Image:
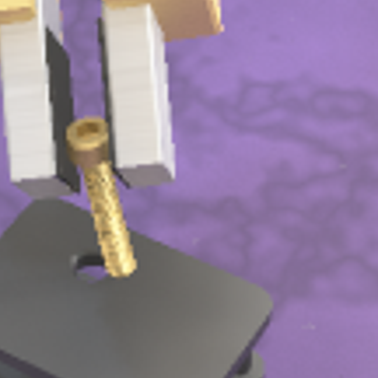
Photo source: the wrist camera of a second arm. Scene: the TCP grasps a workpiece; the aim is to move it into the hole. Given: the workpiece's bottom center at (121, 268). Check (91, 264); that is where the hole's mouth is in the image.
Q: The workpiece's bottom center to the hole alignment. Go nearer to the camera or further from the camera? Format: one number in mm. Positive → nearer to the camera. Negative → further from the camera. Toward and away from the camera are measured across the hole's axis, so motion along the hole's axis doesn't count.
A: -3

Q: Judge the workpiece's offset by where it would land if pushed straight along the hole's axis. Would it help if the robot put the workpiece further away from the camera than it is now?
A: Yes

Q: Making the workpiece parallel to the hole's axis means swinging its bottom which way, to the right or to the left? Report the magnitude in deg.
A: left, 9.1°

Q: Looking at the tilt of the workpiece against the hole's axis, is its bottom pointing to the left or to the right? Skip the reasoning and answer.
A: right

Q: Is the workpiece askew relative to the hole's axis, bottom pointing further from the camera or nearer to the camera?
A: nearer

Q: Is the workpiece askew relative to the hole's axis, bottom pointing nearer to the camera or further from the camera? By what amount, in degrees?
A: nearer, 6.0°

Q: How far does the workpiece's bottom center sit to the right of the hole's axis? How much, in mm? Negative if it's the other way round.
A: 6

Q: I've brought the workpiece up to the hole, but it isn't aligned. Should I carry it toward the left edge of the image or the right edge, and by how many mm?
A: The left edge, 6 mm
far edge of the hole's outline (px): (91, 251)
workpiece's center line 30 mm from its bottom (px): (92, 152)
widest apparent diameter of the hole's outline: 36 px
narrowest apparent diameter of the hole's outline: 27 px
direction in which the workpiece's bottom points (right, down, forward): [0.17, 0.61, 0.78]
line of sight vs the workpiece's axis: 48.2°
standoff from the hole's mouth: 2 mm
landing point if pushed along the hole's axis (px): (121, 274)
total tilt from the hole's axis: 10.9°
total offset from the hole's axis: 7 mm
